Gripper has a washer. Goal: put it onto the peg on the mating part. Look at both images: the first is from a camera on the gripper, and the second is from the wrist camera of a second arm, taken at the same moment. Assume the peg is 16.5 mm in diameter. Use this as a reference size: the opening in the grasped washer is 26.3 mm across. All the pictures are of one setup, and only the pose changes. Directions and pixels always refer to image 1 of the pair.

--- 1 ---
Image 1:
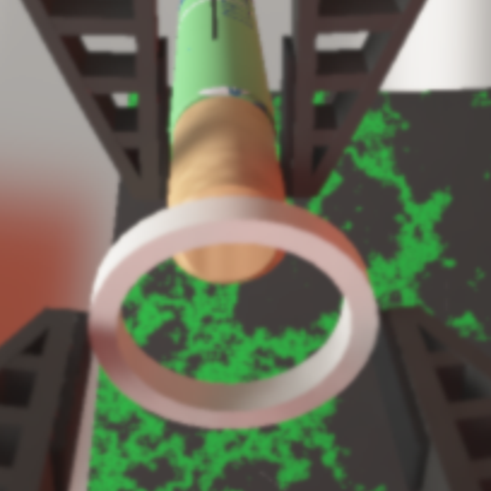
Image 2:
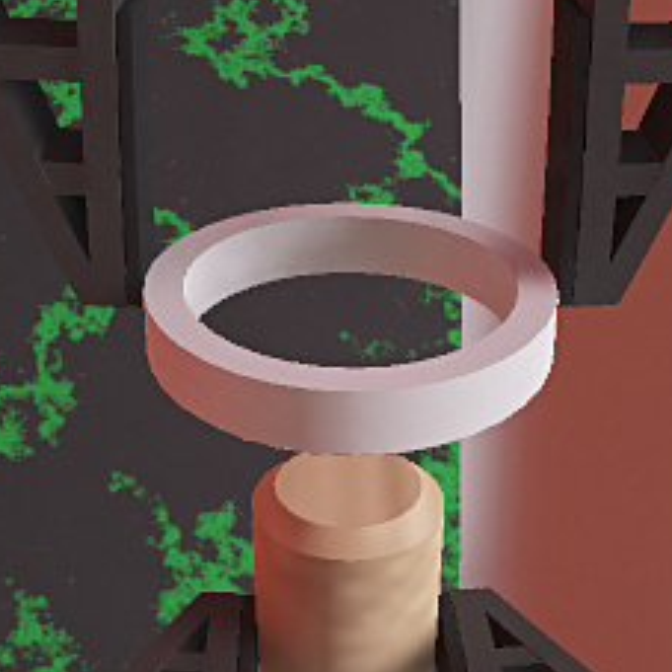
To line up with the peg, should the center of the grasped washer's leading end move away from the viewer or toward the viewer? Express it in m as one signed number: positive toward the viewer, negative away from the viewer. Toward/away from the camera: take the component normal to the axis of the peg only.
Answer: 0.0000
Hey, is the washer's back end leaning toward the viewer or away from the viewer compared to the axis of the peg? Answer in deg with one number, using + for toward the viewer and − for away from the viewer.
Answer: 0
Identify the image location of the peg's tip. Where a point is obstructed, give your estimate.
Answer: (229, 243)

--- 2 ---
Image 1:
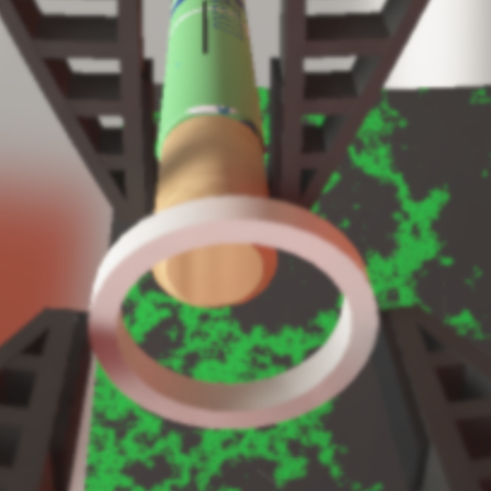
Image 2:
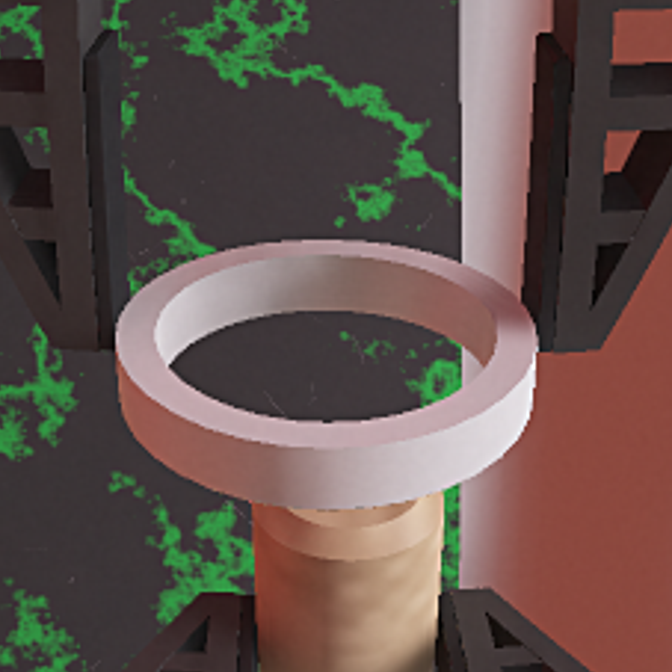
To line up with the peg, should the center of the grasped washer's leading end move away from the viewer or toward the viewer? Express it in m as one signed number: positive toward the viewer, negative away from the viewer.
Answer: -0.0026
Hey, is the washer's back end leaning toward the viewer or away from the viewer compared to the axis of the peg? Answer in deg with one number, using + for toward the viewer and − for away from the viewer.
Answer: +1
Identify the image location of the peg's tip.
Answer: (214, 269)

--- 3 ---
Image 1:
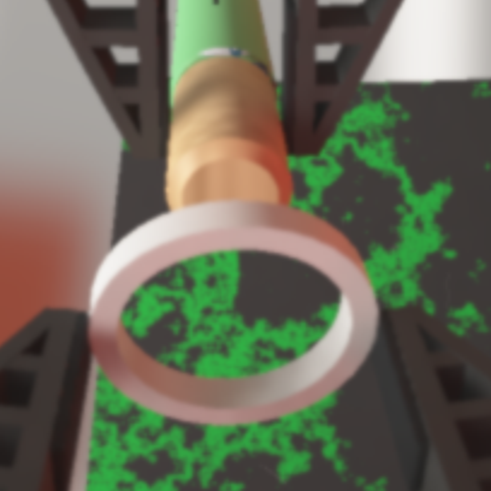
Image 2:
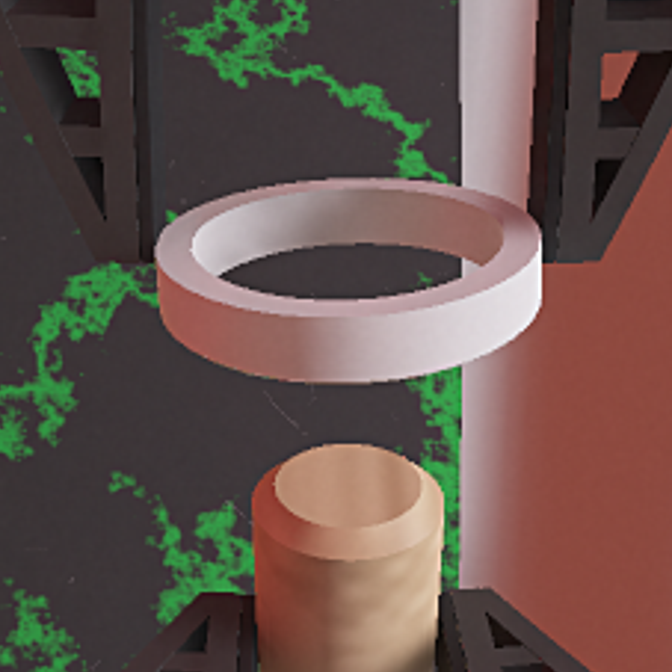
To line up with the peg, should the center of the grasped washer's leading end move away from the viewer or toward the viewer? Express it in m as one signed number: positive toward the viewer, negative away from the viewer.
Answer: +0.0067
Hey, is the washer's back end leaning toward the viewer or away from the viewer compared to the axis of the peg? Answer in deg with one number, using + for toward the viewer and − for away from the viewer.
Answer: -4
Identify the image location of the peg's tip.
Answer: (229, 198)

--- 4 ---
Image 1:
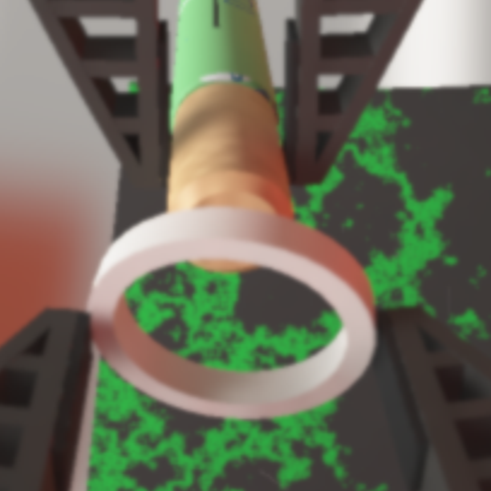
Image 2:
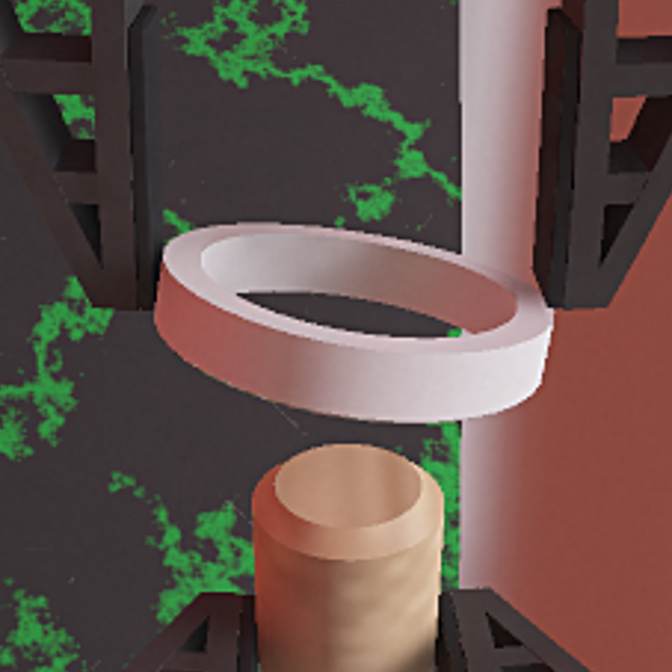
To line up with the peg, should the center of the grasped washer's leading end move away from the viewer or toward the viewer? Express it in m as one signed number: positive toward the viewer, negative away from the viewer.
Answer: +0.0028
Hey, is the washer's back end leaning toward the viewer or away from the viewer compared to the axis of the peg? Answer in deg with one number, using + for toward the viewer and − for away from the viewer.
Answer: -9
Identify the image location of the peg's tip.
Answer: (231, 231)
